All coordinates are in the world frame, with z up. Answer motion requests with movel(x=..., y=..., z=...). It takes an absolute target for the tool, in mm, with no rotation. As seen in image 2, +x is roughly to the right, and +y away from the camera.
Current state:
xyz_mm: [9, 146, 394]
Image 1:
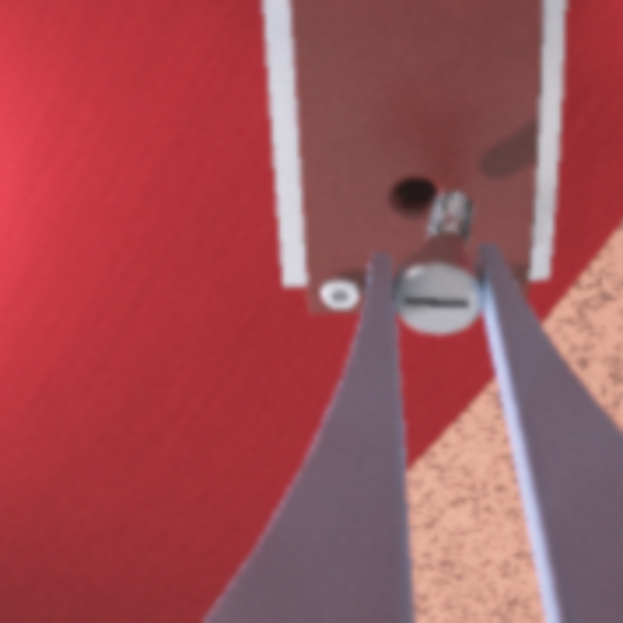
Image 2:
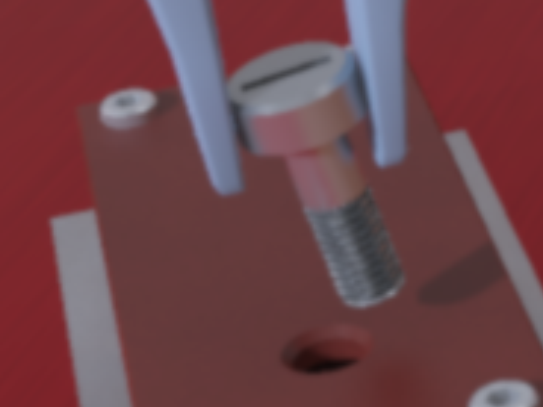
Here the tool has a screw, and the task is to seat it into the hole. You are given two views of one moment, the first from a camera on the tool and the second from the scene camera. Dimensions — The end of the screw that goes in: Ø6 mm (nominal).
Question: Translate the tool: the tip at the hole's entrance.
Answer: movel(x=4, y=144, z=390)
